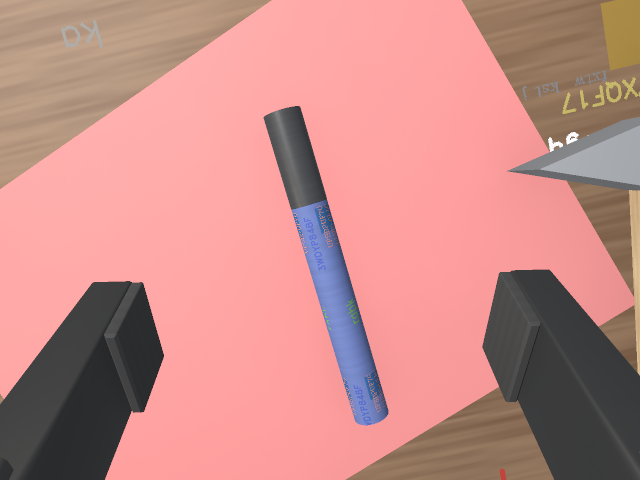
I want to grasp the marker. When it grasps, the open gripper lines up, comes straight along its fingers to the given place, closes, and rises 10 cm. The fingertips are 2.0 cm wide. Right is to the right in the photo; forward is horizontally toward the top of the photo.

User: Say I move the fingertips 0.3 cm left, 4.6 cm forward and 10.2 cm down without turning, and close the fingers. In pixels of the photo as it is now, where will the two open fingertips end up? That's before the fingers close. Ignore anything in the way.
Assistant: (229, 139) and (397, 134)

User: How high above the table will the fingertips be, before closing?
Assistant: 1.2 cm

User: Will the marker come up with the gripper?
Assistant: Yes
